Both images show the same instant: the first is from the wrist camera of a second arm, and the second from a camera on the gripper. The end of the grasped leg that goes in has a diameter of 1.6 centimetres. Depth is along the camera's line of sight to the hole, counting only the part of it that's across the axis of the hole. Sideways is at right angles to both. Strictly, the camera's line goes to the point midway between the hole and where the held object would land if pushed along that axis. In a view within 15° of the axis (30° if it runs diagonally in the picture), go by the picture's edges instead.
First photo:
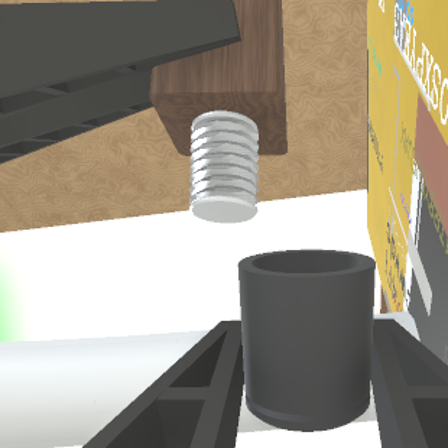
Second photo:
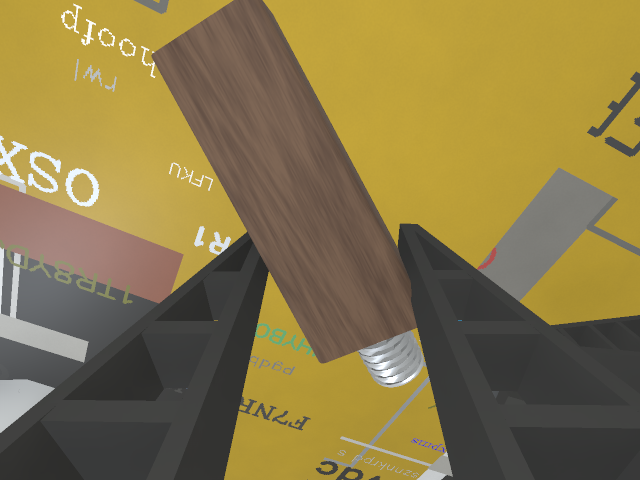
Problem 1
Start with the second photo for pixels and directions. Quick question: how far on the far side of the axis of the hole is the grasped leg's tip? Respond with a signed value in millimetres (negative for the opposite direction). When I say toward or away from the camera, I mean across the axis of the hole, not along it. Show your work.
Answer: The second photo: tip at [397, 366], hole at [511, 334]
The first photo: tip at [223, 212], hole at [306, 261]
Let g be the gap along the axis, d the offset away from the second photo's camera, and s the offset to the right in the second photo
s ≈ -30.0 mm
In the second photo it looks -17.3 mm out along the axis: 0.84 g + 0.55 d + 0.07 s = -17.3
In the first photo it looks -18.9 mm across the axis (right is positive): 0.92 d - 0.39 s = -18.9
Solving: g = 3.7 mm, d = -33.3 mm
Answer: -33.3
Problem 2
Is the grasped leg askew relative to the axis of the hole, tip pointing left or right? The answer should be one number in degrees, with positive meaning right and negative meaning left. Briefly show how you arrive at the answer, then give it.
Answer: Tip at [397, 366]
50 mm back along its center line: [316, 215]
If it were straight, that would be at [410, 193]
The difference has a component of 83.6 px left
At about 4.11 px/mm, that's 83.6 / 4.11 = 20.3 mm
Its tail end leans asin(20.3 / 50) = 24° that way, so its tip points right
Answer: 24
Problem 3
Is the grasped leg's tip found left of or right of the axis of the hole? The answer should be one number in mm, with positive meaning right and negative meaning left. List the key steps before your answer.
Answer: Tip at [397, 366], hole at [511, 334]
Gap along the axis ≈ 3.5 mm
Pushed straight in, it lands at [397, 375]
Its miss has a component of 106.3 px left
Scale that way ≈ 3.55 px/mm
Offset = 106.3 / 3.55 = 29.9 mm
Answer: -29.9
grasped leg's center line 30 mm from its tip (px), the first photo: [225, 88]
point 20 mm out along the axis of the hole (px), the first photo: [305, 122]
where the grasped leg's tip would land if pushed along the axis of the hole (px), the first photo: [224, 228]
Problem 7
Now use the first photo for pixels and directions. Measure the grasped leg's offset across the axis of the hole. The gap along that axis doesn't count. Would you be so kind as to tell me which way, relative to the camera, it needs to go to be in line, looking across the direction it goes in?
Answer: Toward the camera
